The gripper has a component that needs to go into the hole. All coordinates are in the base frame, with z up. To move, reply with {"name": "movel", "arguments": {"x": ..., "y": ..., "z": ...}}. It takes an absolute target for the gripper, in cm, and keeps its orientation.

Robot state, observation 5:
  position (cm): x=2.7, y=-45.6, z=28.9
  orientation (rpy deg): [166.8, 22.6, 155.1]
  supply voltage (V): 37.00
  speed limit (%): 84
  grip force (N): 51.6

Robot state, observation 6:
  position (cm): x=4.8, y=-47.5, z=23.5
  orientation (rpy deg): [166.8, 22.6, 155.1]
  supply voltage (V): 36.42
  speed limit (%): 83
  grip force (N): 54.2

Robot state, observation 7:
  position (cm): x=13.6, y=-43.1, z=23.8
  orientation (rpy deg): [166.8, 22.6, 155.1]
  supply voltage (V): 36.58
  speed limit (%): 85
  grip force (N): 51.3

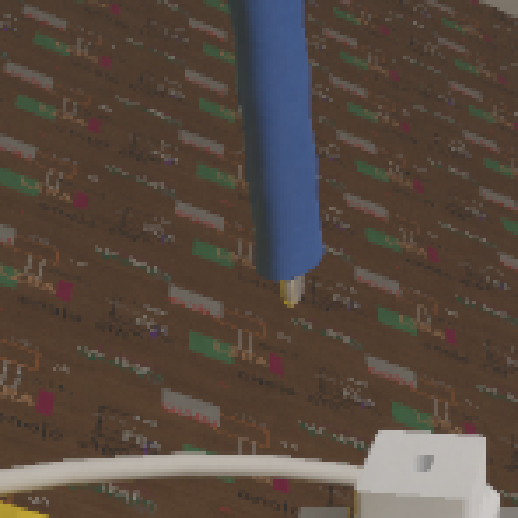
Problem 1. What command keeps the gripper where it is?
{"name": "movel", "arguments": {"x": 13.6, "y": -43.1, "z": 23.8}}
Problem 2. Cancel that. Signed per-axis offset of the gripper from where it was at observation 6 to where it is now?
x=8.8, y=4.4, z=0.3
